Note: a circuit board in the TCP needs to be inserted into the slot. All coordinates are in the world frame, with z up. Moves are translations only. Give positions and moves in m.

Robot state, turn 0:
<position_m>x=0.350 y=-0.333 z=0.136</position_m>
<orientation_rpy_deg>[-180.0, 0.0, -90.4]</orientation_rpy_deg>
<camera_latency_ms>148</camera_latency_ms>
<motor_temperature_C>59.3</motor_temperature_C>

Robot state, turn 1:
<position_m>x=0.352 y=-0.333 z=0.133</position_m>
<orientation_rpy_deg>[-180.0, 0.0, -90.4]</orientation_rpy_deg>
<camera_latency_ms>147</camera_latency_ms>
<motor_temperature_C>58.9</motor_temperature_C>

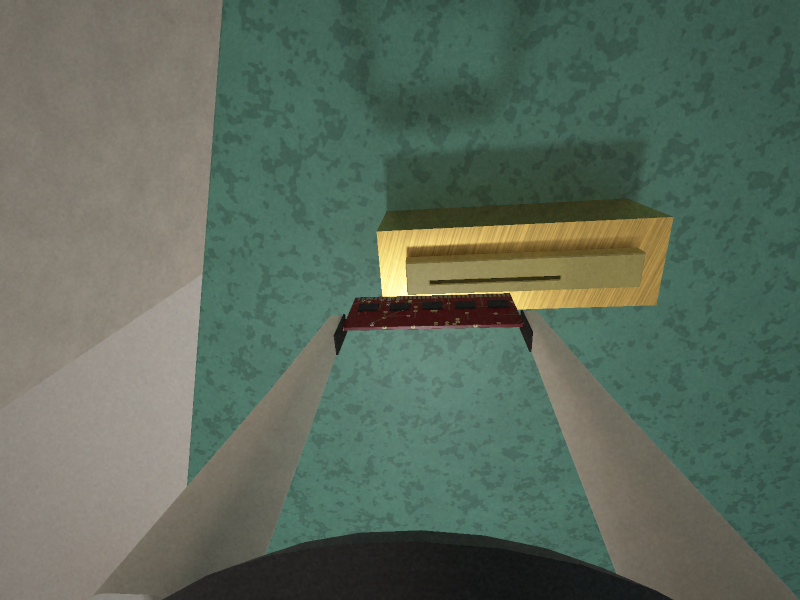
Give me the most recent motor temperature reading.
58.9 C
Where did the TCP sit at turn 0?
x=0.350 y=-0.333 z=0.136
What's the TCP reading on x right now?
0.352
